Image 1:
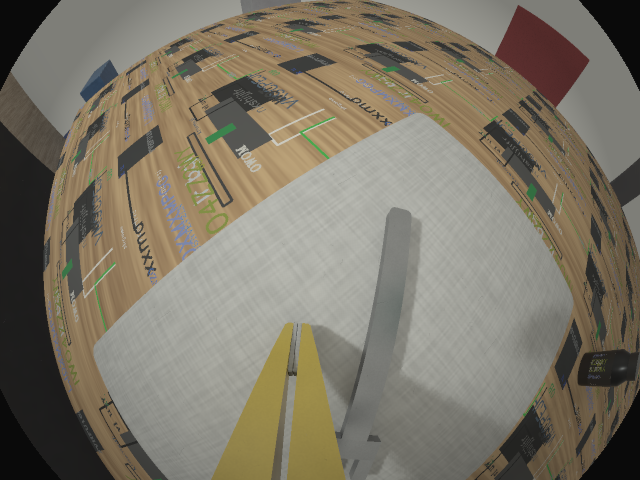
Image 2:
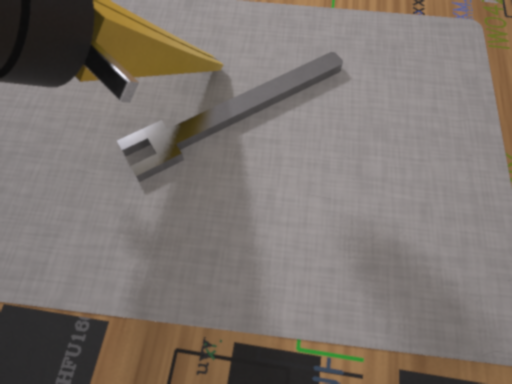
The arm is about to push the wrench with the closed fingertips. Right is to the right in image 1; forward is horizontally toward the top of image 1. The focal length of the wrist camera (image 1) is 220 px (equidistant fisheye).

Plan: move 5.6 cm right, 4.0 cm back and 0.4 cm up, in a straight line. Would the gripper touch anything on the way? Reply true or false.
true

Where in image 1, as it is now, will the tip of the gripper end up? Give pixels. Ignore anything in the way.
(406, 393)

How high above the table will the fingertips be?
0.8 cm
